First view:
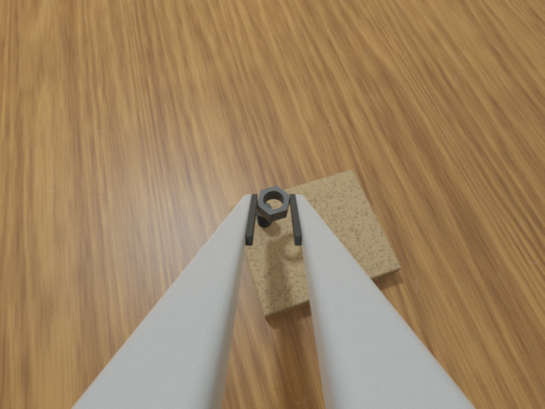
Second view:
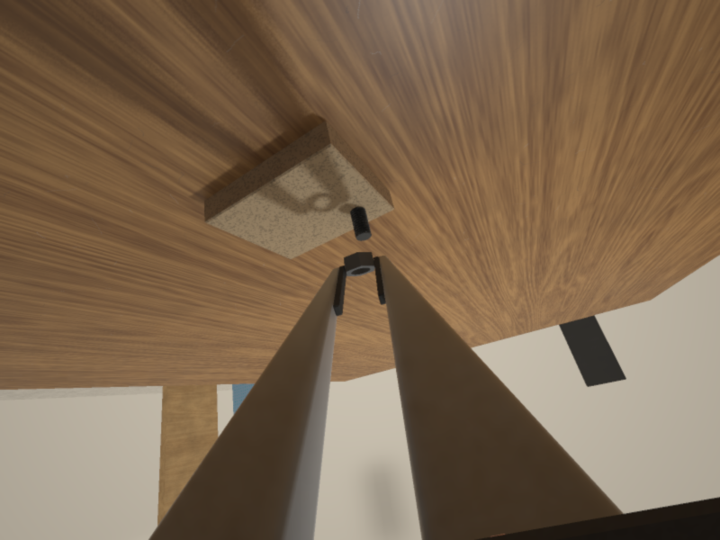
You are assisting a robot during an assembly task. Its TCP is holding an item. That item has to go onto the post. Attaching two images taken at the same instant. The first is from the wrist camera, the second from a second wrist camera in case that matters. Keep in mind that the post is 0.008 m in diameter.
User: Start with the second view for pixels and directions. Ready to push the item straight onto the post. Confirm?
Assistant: No. Tilt the item's rear end 7° toward the camera, pivoting on its leading end. Move the item 5 mm right and 4 mm away from the camera. Then guide it straight on.
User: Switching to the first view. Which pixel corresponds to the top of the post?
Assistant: (263, 209)
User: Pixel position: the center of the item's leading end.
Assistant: (273, 207)
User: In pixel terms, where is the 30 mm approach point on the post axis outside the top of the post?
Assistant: (261, 178)
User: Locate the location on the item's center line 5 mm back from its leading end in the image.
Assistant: (273, 202)
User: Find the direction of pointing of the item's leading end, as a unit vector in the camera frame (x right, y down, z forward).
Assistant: [0.00, 0.52, 0.86]
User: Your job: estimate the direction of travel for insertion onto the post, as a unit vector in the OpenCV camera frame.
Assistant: [0.00, 0.42, 0.91]
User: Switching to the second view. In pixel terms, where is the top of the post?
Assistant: (363, 237)
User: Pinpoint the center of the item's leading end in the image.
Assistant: (357, 257)
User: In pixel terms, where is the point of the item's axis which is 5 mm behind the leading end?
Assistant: (359, 267)
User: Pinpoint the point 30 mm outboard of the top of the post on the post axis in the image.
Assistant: (377, 295)
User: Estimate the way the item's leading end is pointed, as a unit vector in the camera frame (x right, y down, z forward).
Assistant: [-0.22, -0.93, 0.29]
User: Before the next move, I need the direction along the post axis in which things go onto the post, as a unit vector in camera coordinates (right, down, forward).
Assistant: [-0.20, -0.90, 0.40]
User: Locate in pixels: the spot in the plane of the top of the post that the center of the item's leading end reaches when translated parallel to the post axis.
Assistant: (352, 235)
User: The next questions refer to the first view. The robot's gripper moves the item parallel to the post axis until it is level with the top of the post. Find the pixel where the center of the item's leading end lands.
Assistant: (273, 218)
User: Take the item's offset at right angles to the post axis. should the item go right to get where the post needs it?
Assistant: no
